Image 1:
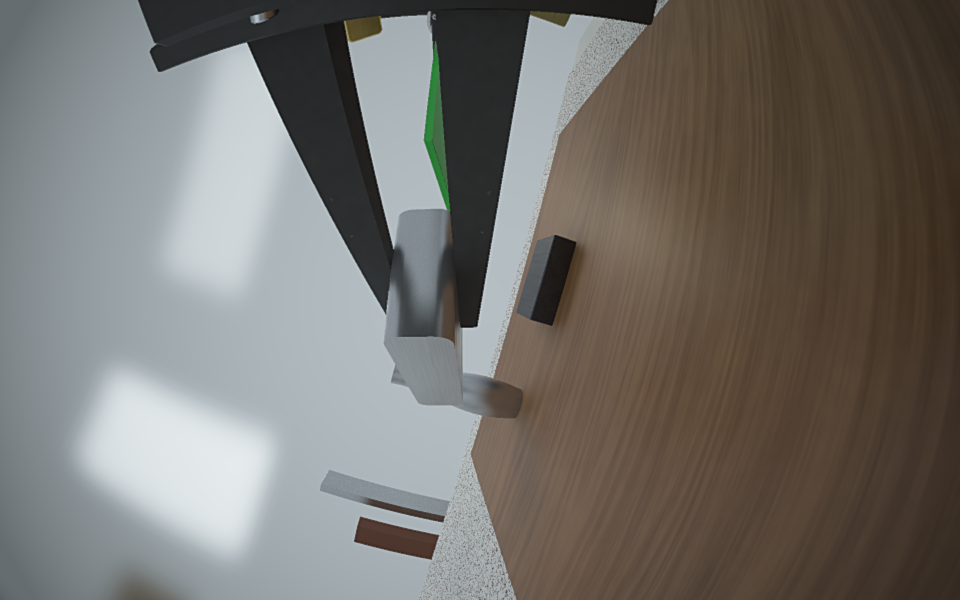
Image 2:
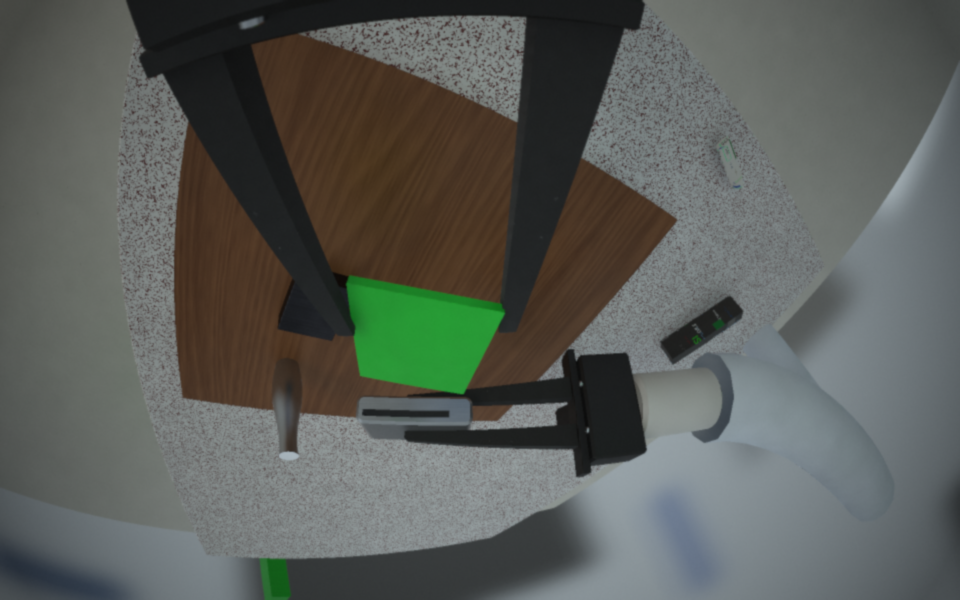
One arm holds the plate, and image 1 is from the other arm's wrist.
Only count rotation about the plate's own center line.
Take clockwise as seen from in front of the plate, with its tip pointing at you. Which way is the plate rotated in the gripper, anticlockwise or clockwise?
Anticlockwise
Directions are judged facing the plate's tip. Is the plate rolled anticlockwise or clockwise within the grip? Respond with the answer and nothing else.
Anticlockwise
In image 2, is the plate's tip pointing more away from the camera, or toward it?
Away
